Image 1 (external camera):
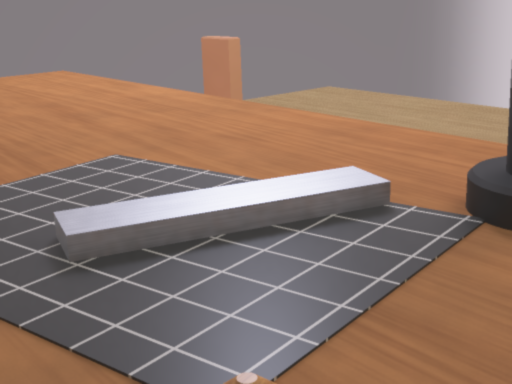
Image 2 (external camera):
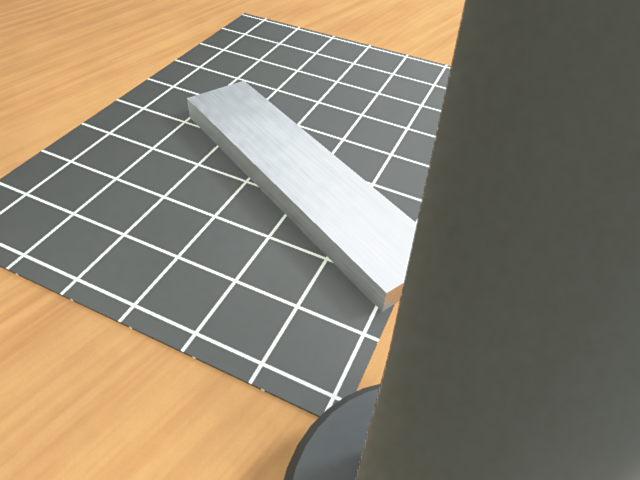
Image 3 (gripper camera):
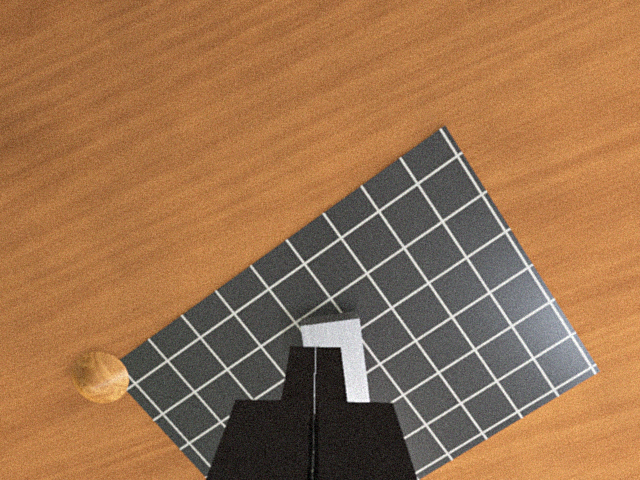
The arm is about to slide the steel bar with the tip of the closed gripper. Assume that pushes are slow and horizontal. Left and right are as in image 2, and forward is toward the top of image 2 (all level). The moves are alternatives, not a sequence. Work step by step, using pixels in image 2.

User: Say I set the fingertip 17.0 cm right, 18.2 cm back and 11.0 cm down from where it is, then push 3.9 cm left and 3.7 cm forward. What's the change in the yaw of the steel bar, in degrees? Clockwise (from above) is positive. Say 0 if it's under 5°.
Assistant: Center of mass: (299, 174)
Path: (512, 316) to (411, 250)
The line of the push goes through the center of mass.
That leaves almost no lever to turn it.
Answer: 0

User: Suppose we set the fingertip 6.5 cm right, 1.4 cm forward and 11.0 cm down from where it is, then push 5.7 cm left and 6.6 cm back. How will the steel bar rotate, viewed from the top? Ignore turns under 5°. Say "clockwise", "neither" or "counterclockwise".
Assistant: Center of mass: (299, 174)
Path: (288, 78) to (187, 128)
Looking along the push, its line passes 7.8 cm right of the center of mass.
Pushing on the right turns it counterclockwise.
Answer: counterclockwise

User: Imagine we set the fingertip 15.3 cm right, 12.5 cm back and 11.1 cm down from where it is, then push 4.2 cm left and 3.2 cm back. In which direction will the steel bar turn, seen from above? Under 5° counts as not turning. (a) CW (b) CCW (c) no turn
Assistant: Center of mass: (299, 174)
Path: (449, 224) to (371, 269)
Looking along the push, its line passes 7.2 cm left of the center of mass.
Pushing on the left turns it clockwise.
Answer: a

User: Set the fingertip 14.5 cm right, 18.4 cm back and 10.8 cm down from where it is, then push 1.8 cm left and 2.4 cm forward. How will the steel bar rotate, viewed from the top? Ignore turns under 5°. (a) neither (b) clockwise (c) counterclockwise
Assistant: Center of mass: (299, 174)
Path: (456, 317) to (407, 272)
The line of the push goes through the center of mass.
That leaves almost no lever to turn it.
Answer: a

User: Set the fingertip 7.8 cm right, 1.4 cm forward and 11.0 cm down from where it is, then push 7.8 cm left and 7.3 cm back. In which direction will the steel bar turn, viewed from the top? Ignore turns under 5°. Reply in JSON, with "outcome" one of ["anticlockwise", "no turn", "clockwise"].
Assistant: Center of mass: (299, 174)
Path: (307, 78) to (172, 134)
Looking along the push, its line passes 7.6 cm right of the center of mass.
Pushing on the right turns it counterclockwise.
Answer: {"outcome": "anticlockwise"}

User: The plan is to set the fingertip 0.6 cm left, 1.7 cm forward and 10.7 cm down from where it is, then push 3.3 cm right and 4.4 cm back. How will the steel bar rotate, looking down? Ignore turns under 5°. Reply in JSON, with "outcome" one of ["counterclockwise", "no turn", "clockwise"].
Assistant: Center of mass: (299, 174)
Path: (184, 66) to (223, 102)
The line of the push goes through the center of mass.
That leaves almost no lever to turn it.
Answer: {"outcome": "no turn"}

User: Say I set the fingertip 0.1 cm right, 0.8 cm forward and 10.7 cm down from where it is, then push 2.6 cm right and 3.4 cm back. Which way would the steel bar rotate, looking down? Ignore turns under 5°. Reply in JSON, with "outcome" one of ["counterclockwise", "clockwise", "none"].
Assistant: Center of mass: (299, 174)
Path: (192, 72) to (223, 100)
Looking along the push, its line passes 0.1 cm left of the center of mass.
That leaves almost no lever to turn it.
Answer: {"outcome": "none"}
